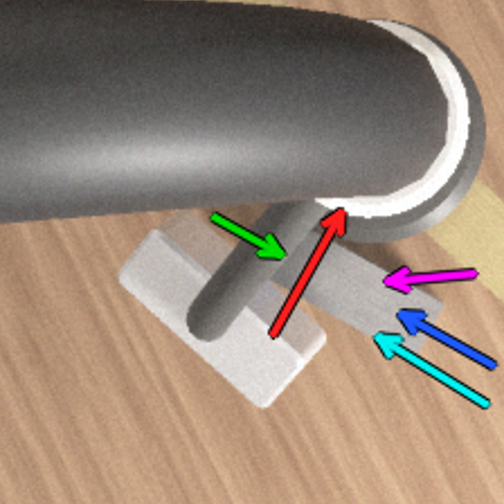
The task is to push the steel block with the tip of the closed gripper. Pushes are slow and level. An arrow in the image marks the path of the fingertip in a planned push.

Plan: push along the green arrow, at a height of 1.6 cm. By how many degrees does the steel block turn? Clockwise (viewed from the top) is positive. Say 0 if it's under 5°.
0
